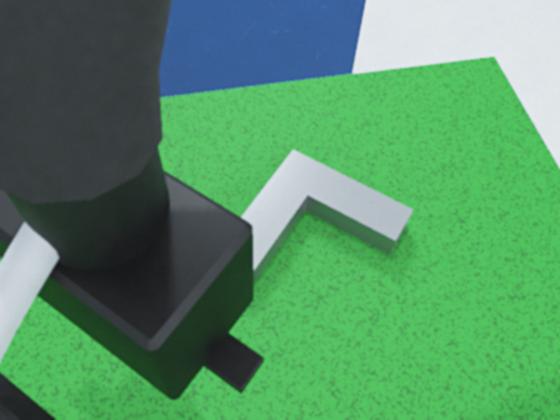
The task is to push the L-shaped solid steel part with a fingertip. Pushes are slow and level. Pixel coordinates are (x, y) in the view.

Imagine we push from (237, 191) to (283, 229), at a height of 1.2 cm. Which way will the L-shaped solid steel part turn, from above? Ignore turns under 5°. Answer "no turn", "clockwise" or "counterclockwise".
counterclockwise
